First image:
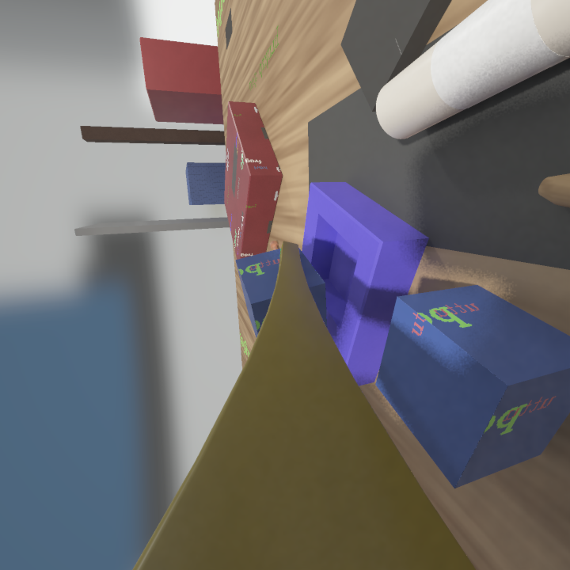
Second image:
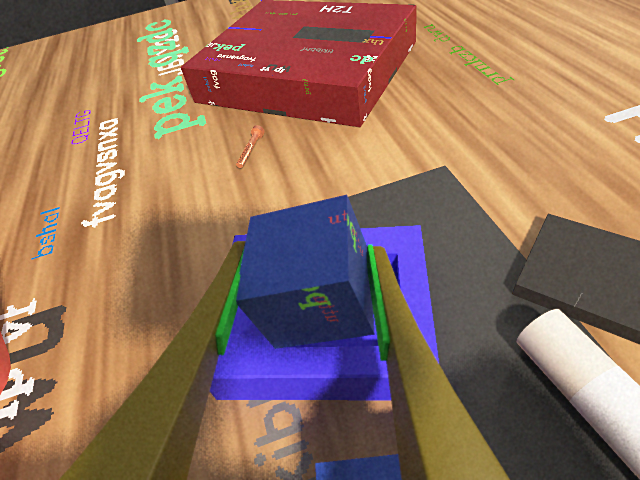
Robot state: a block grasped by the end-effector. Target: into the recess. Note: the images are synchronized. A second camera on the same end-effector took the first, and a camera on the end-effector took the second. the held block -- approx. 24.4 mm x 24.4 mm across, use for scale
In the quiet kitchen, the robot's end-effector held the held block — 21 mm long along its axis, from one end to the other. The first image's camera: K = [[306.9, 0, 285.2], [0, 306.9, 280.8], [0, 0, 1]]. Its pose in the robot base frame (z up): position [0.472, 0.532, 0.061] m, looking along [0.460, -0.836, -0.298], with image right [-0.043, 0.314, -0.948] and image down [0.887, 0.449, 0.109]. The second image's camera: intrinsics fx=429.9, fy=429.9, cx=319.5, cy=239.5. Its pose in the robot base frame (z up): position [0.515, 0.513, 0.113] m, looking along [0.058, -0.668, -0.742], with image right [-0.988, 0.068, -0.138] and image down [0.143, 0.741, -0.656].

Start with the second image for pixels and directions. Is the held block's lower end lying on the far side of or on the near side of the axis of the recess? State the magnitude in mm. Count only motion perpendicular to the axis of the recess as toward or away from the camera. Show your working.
The second image: leading end at (324, 298), recess at (346, 297)
The first image: leading end at (311, 292), recess at (329, 269)
Let g be the gap along the axis, d the offset away from the second image's camera, and s the offset to the right in the second image
s ≈ -5.6 mm
In the second image it looks 0.6 mm out along the axis: 0.56 g + 0.83 d + 0.04 s = 0.6
In the first image it looks 6.4 mm out along the axis: 0.9 g + 0.4 d - 0.17 s = 6.4
Solving: g = 8.0 mm, d = -4.4 mm
Answer: 4.4 mm to the near side

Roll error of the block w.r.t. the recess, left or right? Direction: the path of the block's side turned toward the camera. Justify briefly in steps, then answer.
Across its leading end, its midline runs from (279, 305) to (372, 290)
Matched to the recess, that would run from (279, 304) to (372, 291)
So it's rolled about 2° right
Answer: right

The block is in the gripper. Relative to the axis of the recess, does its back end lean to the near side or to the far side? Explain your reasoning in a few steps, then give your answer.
Leading end at (324, 298)
20 mm back along its center line: (295, 248)
If it were straight, that would be at (312, 246)
The difference has a component of 2.8 px to the far side
At about 3.44 px/mm, that's 2.8 / 3.44 = 0.8 mm
Its back end leans asin(0.8 / 20) = 2° that way, so its leading end points to the near side
Answer: far side

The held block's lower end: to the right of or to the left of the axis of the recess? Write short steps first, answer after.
Leading end at (324, 298), recess at (346, 297)
Gap along the axis ≈ 7.9 mm
Pushed straight in, it lands at (328, 314)
Its miss has a component of 21.0 px left
Scale that way ≈ 3.73 px/mm
Offset = 21.0 / 3.73 = 5.6 mm
Answer: left

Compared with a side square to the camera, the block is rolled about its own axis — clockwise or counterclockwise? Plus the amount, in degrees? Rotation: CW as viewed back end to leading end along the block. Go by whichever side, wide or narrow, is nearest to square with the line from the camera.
26 deg clockwise

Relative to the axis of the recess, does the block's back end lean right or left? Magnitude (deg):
11 deg left

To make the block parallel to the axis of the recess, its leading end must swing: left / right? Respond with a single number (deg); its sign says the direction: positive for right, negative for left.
-11
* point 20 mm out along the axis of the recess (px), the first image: (273, 275)
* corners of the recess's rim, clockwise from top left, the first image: (318, 213), (359, 253), (340, 330), (308, 281)
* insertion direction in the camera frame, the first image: [0.95, -0.11, 0.30]
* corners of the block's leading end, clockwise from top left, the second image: (283, 268), (369, 251), (374, 334), (275, 348)
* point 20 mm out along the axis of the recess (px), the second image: (338, 250)
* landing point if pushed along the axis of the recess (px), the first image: (333, 289)
